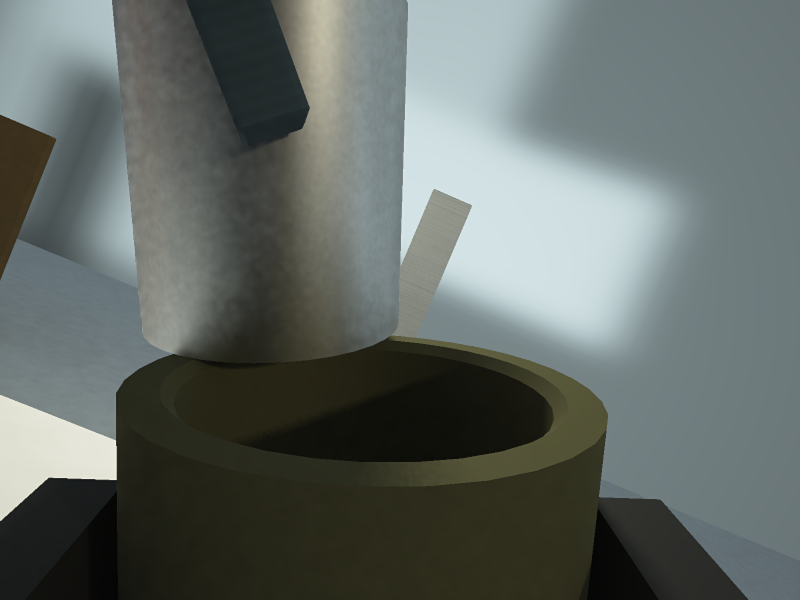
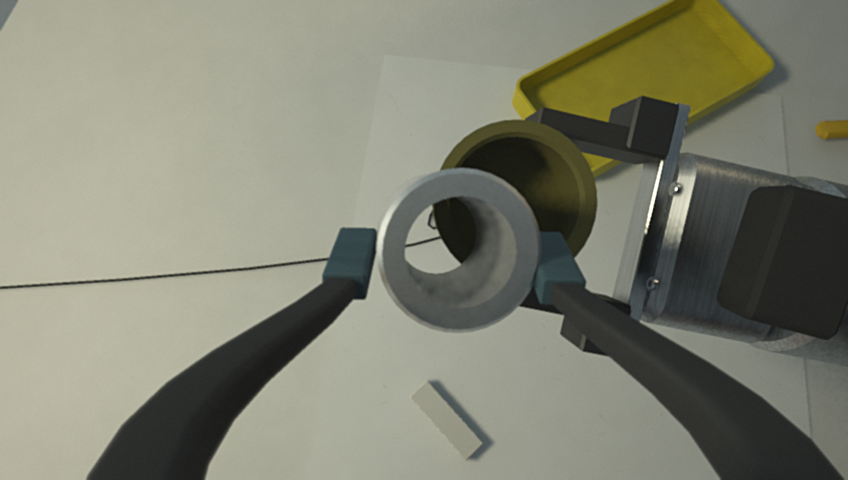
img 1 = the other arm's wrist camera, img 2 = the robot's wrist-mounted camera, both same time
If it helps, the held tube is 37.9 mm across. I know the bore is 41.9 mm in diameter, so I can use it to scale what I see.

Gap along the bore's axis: 2.4 mm
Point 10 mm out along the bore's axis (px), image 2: [520, 201]
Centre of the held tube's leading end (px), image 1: [276, 319]
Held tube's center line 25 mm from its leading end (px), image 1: [272, 152]
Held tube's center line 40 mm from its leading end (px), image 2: [457, 249]
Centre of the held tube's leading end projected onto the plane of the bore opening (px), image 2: [436, 233]
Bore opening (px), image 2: [515, 202]
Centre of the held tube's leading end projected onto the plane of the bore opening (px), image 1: [276, 334]
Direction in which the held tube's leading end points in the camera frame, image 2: [-0.10, -0.11, 0.99]
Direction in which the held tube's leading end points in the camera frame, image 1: [-0.03, 0.97, 0.25]
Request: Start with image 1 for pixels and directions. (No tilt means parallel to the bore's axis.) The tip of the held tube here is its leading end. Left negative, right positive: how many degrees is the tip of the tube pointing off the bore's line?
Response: 3°
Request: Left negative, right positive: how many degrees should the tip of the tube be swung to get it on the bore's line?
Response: -3°
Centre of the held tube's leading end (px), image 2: [436, 233]
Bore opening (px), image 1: [368, 379]
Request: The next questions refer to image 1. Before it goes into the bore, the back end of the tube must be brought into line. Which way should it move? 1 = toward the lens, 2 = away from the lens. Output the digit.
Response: 2
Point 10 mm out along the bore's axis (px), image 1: [373, 293]
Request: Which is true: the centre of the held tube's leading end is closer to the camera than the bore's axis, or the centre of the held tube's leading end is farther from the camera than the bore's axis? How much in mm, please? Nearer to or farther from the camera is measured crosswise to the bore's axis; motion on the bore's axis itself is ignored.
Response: Farther, 23.8 mm
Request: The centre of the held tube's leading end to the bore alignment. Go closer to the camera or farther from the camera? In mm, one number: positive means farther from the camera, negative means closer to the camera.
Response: -23.8
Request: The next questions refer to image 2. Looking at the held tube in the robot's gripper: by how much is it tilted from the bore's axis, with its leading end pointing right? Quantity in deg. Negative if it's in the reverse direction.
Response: -6
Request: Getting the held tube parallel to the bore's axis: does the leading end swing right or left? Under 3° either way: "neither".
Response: Right
